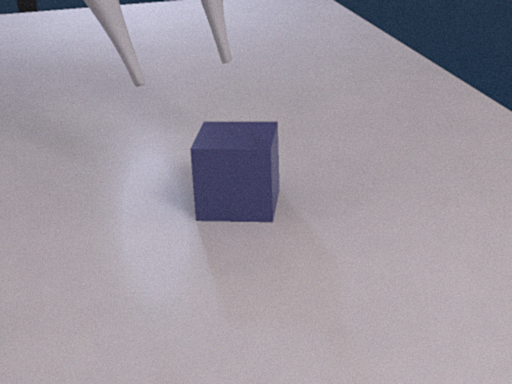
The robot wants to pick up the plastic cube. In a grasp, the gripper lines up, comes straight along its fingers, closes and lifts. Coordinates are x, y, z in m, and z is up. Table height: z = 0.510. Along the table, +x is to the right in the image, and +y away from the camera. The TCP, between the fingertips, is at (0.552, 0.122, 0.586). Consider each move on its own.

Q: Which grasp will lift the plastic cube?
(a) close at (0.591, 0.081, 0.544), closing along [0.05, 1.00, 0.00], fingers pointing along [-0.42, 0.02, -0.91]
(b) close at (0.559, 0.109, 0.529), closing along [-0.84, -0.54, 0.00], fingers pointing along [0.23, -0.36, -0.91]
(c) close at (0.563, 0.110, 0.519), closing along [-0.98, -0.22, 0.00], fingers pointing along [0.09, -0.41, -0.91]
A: (a)
